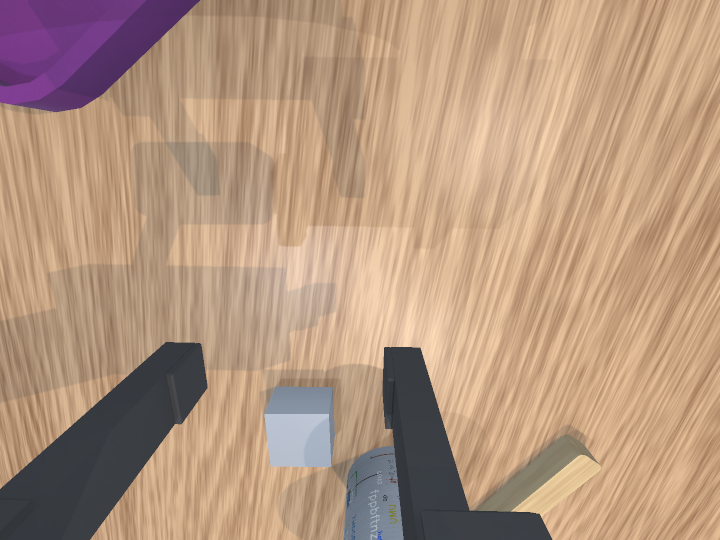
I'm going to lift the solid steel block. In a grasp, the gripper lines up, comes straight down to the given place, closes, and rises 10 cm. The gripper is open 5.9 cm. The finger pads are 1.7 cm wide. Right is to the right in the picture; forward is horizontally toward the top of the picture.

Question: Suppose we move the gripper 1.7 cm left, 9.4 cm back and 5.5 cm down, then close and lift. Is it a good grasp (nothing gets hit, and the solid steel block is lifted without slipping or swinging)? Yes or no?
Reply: No

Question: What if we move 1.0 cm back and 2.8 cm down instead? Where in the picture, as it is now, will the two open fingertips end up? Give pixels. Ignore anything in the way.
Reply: (239, 347) and (379, 350)

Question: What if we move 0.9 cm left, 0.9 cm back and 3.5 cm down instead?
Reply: (224, 338) and (358, 340)

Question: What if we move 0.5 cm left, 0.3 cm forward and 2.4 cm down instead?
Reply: (219, 322) and (367, 325)

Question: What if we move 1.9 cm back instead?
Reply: (212, 411) and (381, 415)
